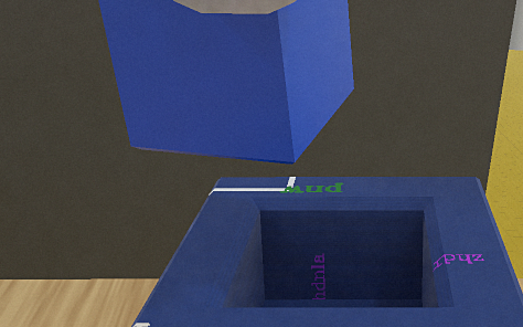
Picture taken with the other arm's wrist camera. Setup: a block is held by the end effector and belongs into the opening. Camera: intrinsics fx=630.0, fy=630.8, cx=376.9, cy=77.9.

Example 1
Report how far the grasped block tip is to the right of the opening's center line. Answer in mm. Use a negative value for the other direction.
-10.7

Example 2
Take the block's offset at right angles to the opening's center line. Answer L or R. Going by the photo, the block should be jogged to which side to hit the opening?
R

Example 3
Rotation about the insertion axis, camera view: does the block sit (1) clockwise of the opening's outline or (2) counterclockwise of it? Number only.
1

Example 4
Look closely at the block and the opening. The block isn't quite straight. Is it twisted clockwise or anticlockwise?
clockwise

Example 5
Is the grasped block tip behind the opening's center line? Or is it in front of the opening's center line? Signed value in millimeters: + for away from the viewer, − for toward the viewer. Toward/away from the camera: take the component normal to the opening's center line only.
2.6

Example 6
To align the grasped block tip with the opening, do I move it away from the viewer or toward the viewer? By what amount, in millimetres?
Toward, 2.6 mm

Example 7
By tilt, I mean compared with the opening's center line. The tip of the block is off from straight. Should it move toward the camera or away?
toward

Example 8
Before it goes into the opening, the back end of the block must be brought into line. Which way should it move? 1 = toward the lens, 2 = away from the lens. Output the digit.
2

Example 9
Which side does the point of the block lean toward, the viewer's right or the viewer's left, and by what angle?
The viewer's right, 4°

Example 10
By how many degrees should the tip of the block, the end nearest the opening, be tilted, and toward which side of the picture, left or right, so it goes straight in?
4° to the left

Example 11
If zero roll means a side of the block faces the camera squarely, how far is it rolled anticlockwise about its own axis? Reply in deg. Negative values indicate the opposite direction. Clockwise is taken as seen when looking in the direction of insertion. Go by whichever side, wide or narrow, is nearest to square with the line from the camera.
-30

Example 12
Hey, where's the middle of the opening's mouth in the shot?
(336, 243)

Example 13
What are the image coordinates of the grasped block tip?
(252, 120)

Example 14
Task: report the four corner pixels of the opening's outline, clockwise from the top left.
(259, 201), (423, 201), (439, 299), (219, 299)

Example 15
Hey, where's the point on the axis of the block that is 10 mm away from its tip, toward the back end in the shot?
(242, 49)

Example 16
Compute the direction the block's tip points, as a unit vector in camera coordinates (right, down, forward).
[0.05, 0.93, 0.37]

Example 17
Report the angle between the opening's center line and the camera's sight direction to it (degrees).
60°

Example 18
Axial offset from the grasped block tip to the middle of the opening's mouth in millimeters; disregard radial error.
17.7 mm

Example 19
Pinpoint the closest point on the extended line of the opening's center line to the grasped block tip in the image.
(333, 122)

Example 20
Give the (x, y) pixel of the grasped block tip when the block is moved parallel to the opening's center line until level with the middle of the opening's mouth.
(258, 239)

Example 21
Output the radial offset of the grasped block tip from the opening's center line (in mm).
11.0 mm
